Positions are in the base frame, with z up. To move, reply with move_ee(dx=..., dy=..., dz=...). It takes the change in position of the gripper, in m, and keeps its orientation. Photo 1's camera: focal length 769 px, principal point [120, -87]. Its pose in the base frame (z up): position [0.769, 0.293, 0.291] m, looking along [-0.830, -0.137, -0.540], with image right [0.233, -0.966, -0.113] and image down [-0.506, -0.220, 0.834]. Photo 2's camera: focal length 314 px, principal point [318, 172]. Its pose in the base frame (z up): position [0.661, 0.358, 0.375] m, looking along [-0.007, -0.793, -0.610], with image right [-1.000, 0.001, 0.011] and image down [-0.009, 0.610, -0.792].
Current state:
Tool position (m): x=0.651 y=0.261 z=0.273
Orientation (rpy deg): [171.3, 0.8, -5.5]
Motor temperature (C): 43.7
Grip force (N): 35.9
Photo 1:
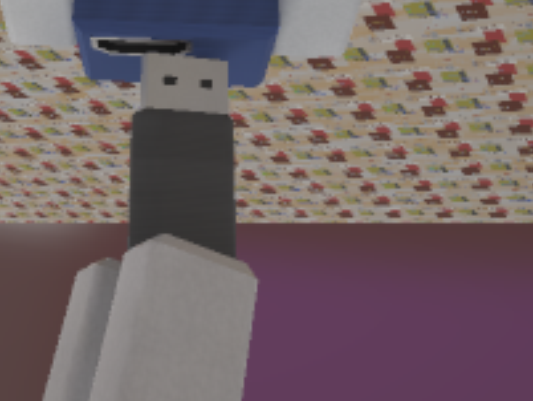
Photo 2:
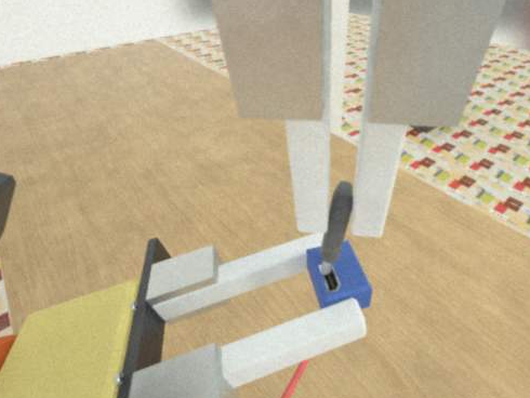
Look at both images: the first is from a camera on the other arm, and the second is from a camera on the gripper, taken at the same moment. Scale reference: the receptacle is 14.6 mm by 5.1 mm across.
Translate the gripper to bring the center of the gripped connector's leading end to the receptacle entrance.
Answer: move_ee(dx=-0.002, dy=0.007, dz=-0.001)
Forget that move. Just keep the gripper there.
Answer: move_ee(dx=0.000, dy=0.000, dz=0.000)
